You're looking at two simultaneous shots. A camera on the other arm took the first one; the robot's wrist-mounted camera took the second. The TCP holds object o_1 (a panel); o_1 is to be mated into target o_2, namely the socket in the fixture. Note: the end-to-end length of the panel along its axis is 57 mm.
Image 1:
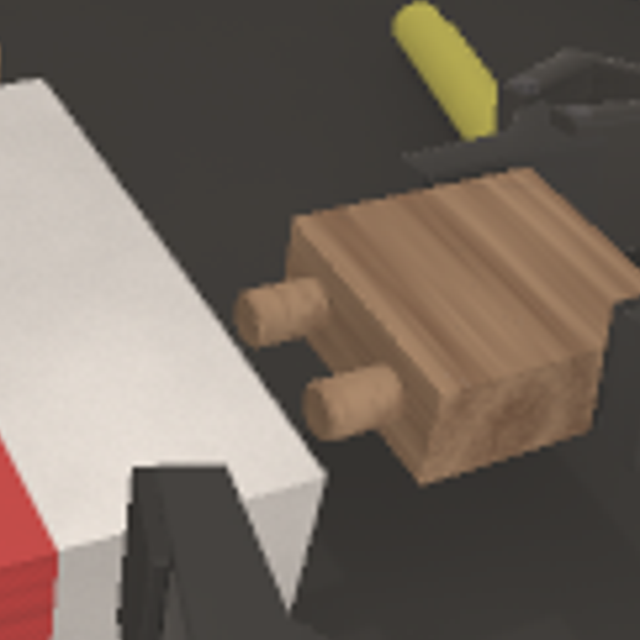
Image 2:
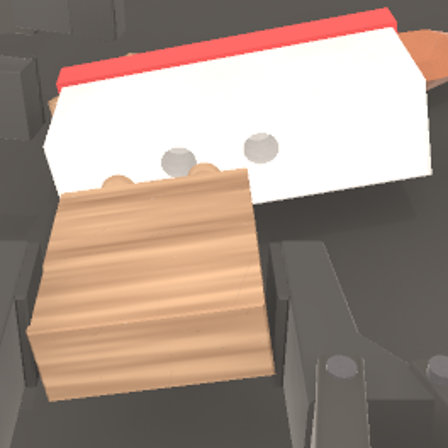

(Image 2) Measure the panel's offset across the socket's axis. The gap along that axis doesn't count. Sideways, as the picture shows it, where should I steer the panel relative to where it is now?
Further right
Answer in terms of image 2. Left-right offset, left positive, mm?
14 mm
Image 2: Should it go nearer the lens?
Yes
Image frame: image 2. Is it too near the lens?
No
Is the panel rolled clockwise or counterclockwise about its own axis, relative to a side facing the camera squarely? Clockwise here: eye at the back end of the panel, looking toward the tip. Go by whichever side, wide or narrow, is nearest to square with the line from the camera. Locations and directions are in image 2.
counterclockwise
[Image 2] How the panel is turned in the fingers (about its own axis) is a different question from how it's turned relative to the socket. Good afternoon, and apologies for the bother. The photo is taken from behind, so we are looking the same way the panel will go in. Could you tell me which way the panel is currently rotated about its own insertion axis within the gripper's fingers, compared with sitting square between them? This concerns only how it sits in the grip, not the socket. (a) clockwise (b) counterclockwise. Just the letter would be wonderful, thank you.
b
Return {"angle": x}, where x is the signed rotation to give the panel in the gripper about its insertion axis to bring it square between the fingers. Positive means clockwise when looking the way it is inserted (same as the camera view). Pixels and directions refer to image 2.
{"angle": 9}
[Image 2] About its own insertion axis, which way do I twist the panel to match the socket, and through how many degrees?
Counterclockwise, through 2 degrees.
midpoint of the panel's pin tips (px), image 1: x=280, y=365
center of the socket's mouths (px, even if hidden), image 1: x=175, y=319
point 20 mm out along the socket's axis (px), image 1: x=298, y=291
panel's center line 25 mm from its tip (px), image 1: x=430, y=326
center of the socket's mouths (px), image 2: x=219, y=155
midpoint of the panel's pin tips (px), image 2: x=161, y=182
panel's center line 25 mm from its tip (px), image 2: x=158, y=246
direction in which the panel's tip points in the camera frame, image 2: [0.00, -0.46, 0.89]
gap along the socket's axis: 9 mm
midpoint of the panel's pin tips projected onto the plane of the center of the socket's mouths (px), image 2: x=162, y=162
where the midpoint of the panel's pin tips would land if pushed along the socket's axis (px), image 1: x=220, y=380
